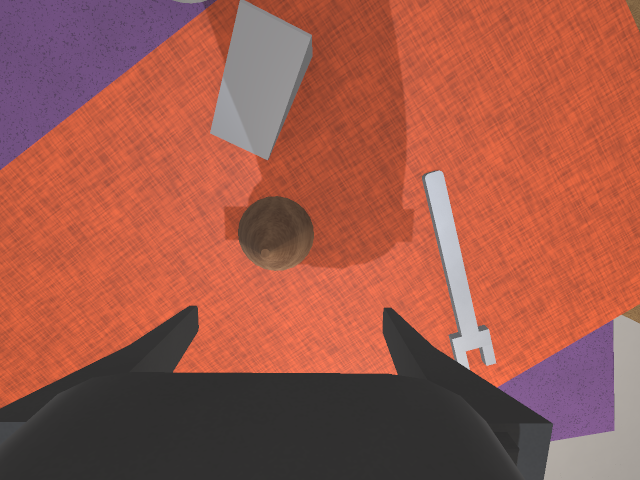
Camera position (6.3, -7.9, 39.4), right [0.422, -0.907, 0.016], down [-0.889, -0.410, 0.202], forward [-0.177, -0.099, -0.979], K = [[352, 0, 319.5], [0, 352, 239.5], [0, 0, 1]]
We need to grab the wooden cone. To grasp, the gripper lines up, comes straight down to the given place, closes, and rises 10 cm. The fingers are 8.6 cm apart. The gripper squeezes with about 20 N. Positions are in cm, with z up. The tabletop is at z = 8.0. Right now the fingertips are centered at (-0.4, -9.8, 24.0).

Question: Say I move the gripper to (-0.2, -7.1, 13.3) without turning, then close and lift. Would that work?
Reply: Yes.
